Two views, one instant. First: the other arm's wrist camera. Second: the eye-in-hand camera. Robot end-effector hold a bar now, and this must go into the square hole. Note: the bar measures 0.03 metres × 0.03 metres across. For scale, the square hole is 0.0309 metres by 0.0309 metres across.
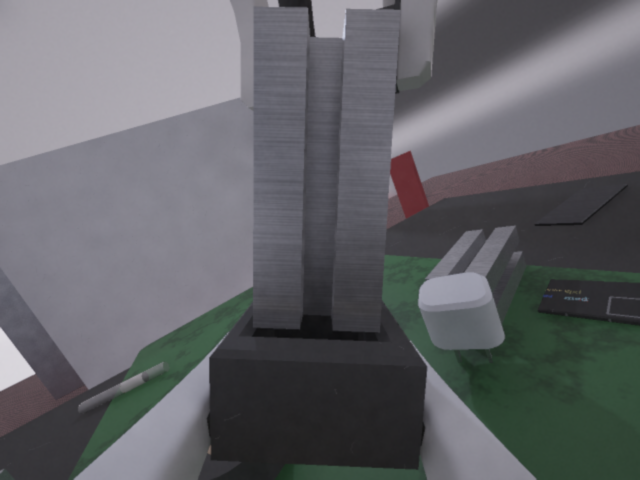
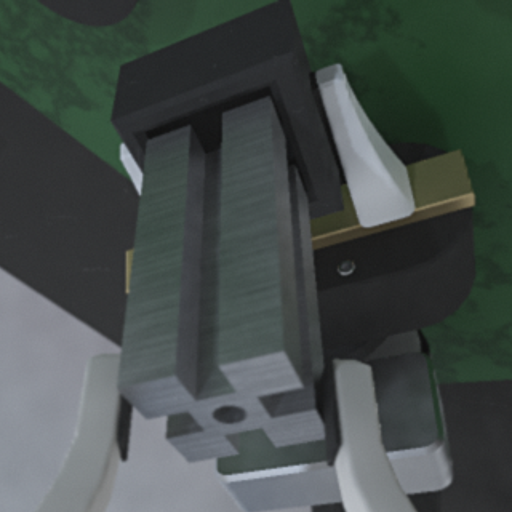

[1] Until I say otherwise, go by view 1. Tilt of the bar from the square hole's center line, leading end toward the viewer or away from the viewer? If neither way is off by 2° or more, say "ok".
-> ok
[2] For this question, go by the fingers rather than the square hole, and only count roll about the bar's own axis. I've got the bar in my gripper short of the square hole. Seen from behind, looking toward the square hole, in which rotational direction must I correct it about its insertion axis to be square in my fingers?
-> Clockwise
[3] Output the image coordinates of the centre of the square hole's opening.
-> [316, 309]
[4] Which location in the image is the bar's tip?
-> [317, 305]
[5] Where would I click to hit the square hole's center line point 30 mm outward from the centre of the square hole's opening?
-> [319, 207]
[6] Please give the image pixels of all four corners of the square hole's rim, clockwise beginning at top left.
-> [274, 290], [360, 293], [380, 337], [249, 332]
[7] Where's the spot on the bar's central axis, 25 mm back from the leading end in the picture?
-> [320, 221]
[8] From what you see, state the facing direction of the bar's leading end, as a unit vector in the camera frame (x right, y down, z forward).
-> [-0.03, 0.99, 0.11]
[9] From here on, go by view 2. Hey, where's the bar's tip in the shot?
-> [230, 170]
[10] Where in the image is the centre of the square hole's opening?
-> [229, 168]
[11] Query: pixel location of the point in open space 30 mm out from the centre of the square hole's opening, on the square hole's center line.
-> [229, 256]
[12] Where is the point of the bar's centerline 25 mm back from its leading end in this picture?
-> [230, 243]
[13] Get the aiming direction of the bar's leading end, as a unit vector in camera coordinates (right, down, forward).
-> [0.01, -0.83, 0.56]
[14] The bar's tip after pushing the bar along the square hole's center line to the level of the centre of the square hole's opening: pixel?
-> [230, 168]
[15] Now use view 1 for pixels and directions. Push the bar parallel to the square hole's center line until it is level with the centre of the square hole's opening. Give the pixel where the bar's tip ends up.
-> [317, 309]
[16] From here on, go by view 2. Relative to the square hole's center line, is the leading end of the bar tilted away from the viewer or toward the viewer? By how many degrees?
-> 0°
